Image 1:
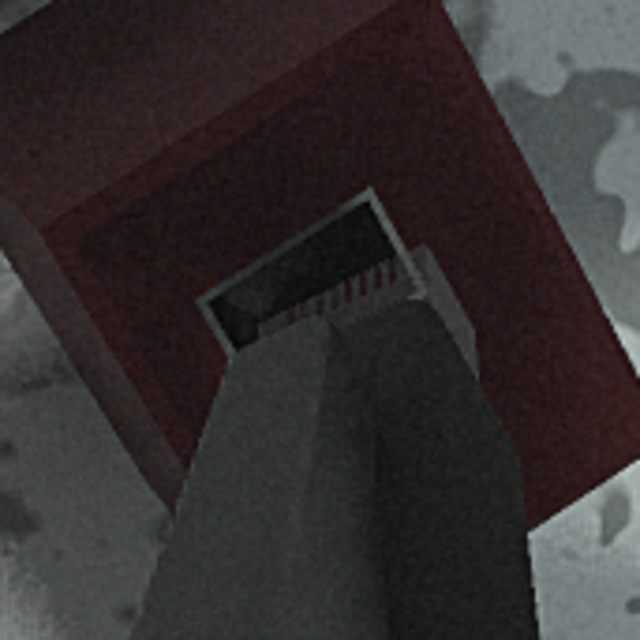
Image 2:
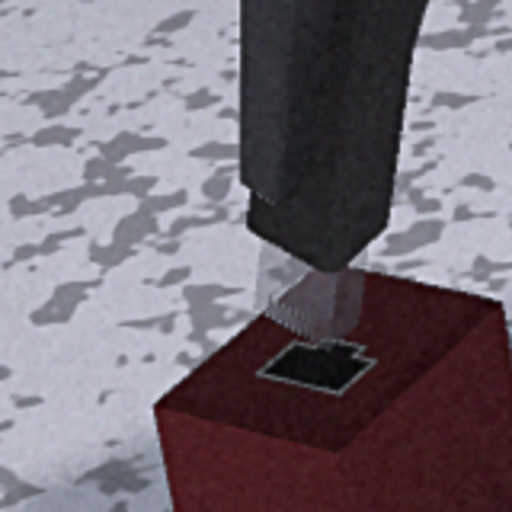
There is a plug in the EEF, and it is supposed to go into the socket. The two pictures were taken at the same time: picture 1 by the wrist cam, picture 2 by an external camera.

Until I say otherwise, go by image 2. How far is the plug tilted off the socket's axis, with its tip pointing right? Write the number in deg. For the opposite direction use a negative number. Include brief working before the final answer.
Tip at [305, 317]
30 mm back along its center line: [329, 134]
If it were straight, that would be at [266, 105]
The difference has a component of 56.1 px right
At about 8.2 px/mm, that's 56.1 / 8.2 = 6.8 mm
Its back end leans asin(6.8 / 30) = 13° that way, so its tip points left
Final answer: -13
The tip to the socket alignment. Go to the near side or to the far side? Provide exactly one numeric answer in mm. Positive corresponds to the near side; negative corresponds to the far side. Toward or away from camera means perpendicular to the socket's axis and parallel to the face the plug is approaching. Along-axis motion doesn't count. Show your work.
Image 2: tip at [305, 317], socket at [316, 367]
Image 1: tip at [366, 325], socket at [313, 296]
Let g be the gap along the axis, d the offset away from image 2's camera, and s the offset to the right in image 2
s ≈ -0.2 mm
In image 2 it looks 6.4 mm out along the axis: 0.86 g + 0.51 d = 6.4
In image 1 it looks 3.7 mm out along the axis: 0.4 g + 0.84 d + 0.36 s = 3.7
Solving: g = 6.7 mm, d = 1.3 mm
Final answer: 1.3
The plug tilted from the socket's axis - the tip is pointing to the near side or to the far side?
Far side
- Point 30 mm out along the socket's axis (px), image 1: [478, 434]
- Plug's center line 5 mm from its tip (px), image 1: [367, 358]
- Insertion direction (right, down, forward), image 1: [-0.35, -0.32, 0.88]
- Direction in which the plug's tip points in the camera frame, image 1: [-0.04, -0.46, 0.89]
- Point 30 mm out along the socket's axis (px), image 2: [278, 157]
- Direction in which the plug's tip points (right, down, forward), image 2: [-0.14, 0.85, 0.50]
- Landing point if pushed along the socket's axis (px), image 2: [313, 363]
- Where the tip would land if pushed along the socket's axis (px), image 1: [333, 297]
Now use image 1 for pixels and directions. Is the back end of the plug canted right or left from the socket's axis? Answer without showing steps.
Left
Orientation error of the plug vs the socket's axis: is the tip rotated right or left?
Right
